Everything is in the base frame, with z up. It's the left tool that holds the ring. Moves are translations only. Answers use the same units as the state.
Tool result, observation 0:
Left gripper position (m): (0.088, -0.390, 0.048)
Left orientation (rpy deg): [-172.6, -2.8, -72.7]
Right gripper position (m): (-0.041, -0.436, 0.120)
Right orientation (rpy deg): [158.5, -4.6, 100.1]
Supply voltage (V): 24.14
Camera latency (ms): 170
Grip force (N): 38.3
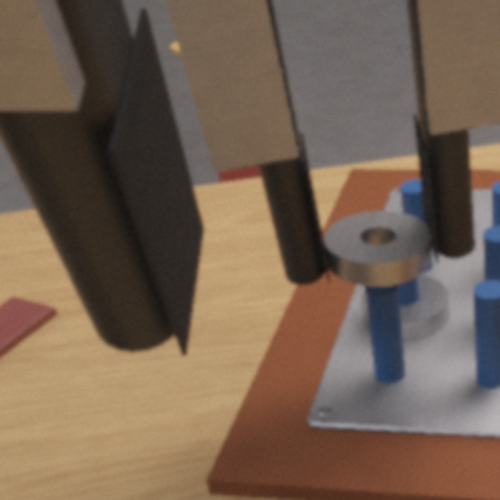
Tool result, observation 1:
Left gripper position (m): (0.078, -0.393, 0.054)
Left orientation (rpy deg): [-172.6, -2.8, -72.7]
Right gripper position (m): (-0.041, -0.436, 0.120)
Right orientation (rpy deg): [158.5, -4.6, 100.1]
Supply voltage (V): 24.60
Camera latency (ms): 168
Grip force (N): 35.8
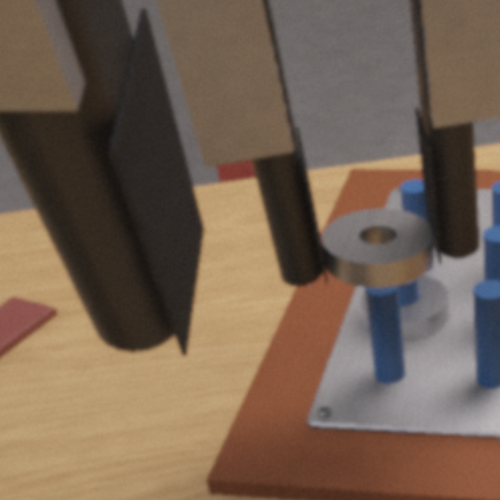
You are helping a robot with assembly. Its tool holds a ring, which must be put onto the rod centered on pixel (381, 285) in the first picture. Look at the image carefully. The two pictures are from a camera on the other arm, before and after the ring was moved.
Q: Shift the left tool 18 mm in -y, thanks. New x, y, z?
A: (0.078, -0.411, 0.054)
